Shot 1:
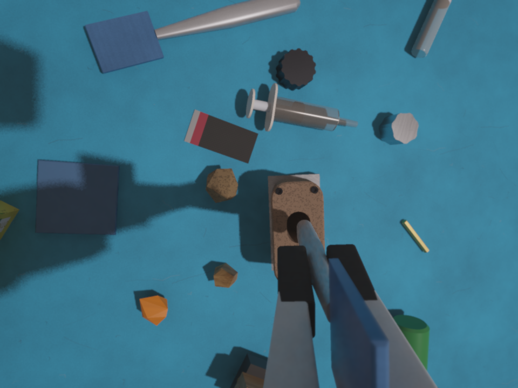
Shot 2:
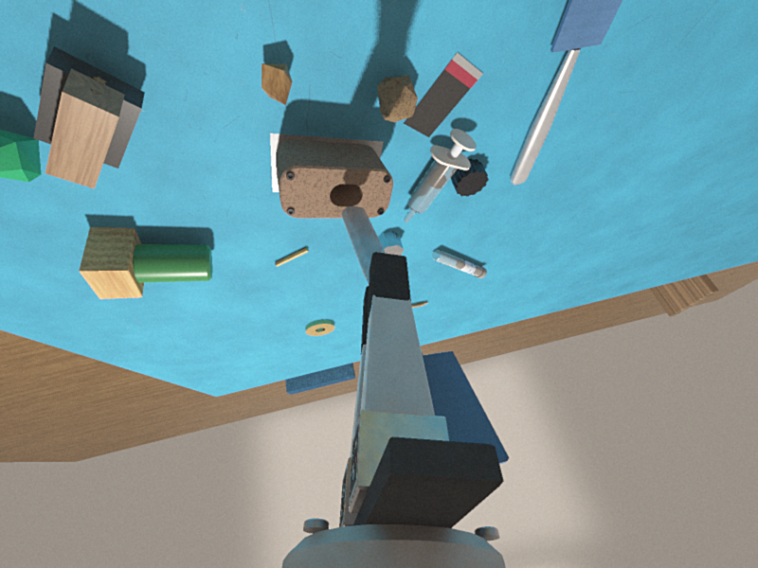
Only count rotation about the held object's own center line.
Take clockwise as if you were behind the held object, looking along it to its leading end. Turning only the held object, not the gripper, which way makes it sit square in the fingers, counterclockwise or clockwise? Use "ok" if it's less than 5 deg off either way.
ok
